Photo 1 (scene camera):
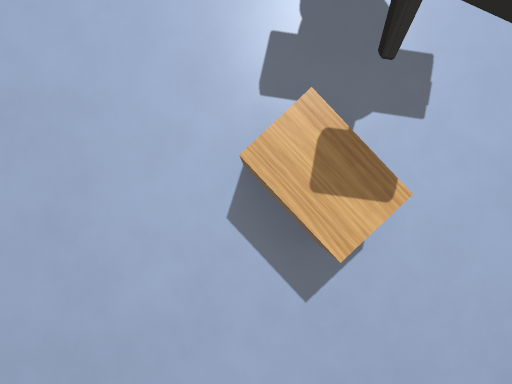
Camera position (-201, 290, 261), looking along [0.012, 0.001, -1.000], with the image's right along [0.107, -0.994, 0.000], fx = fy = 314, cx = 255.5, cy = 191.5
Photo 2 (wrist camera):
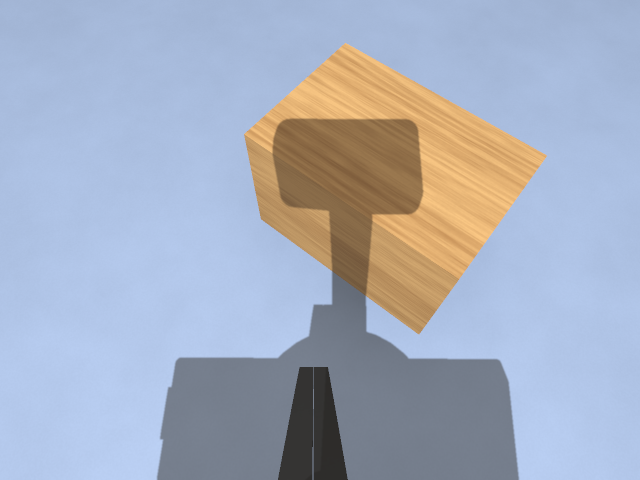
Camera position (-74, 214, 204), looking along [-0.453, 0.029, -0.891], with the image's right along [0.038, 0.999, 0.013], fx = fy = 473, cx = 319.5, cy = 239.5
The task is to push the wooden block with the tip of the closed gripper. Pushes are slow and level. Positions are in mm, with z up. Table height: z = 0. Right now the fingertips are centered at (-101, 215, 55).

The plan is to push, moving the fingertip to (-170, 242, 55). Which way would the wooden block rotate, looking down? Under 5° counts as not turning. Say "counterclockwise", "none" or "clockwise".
none

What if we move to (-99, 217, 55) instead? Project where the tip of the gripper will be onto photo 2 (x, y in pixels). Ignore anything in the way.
(319, 387)

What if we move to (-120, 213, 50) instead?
(305, 325)

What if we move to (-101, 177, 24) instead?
(208, 401)

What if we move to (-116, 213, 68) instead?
(305, 320)
